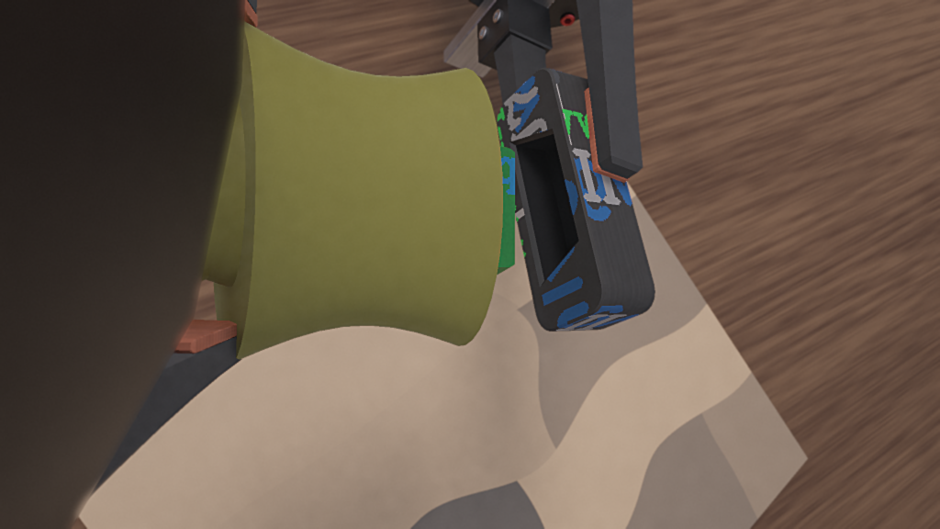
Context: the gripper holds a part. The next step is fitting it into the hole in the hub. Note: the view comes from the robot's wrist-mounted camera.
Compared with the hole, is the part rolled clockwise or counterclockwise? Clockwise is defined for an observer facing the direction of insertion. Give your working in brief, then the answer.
Across its leading end, its midline runs from (501, 277) to (501, 143)
Matched to the hole, that would run from (515, 273) to (488, 151)
So it's rolled about 20° clockwise
Answer: clockwise
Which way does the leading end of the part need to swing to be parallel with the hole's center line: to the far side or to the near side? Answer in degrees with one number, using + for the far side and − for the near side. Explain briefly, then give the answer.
If it were straight, the part would be seen about 54° from end-on
It's seen about 54° from end-on
Its rear end leans 54 - 54 = 0°
Answer: 0
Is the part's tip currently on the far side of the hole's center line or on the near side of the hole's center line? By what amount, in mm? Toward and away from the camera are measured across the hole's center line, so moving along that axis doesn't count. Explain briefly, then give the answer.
Leading end at (501, 210), hole at (543, 198)
Gap along the axis ≈ 17.3 mm
Pushed straight in, it lands at (563, 216)
Its miss has a component of 21.5 px to the near side
Scale that way ≈ 2.82 px/mm
Offset = 21.5 / 2.82 = 7.6 mm
Answer: near side, 7.6 mm
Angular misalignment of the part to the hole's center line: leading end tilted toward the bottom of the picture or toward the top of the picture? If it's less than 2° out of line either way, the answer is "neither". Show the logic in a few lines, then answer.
Leading end at (501, 210)
50 mm back along its center line: (260, 192)
If it were straight, that would be at (259, 185)
The difference has a component of 6.6 px toward the bottom of the picture
At about 6.02 px/mm, that's 6.6 / 6.02 = 1.1 mm
Its rear end leans asin(1.1 / 50) = 1° that way, so its leading end points toward the top of the picture
Answer: neither
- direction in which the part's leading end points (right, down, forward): [0.83, 0.01, 0.56]
